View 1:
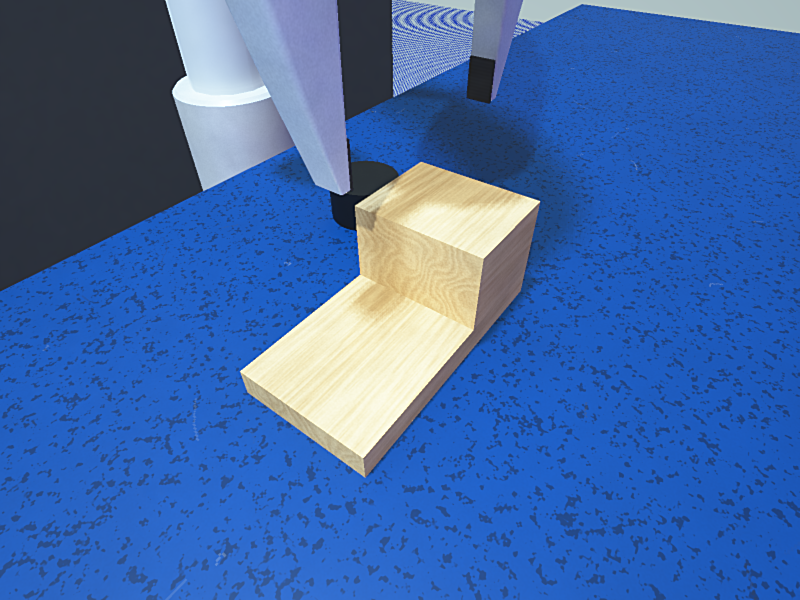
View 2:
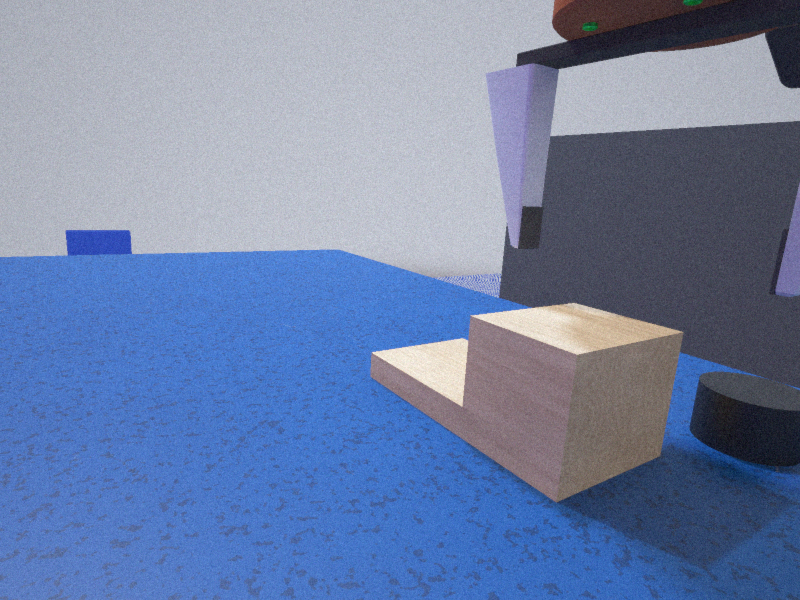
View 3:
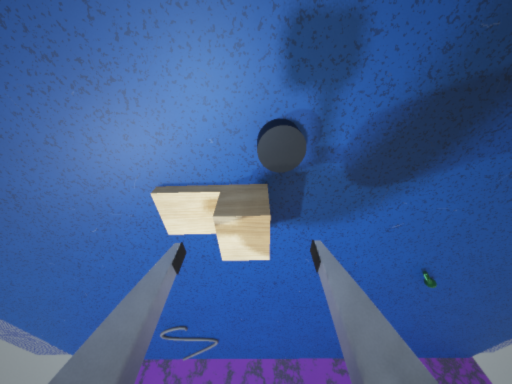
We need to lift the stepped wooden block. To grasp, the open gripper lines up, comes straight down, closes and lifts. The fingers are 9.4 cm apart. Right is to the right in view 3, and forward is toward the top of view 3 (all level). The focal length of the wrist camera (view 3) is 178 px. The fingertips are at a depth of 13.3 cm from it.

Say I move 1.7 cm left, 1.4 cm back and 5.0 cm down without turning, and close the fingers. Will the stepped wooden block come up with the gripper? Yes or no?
Yes

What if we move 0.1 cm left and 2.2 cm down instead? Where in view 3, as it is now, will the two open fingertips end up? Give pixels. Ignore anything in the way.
(192, 226) and (303, 223)

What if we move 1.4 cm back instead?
(188, 258) and (307, 256)

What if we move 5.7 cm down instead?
(203, 201) and (296, 199)

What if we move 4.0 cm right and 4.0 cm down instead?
(241, 212) and (343, 210)

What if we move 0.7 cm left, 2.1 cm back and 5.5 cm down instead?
(199, 217) and (287, 216)

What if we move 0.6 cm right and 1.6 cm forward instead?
(188, 231) and (324, 229)

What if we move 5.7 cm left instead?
(108, 247) and (233, 244)

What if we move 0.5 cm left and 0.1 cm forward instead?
(178, 246) and (304, 244)
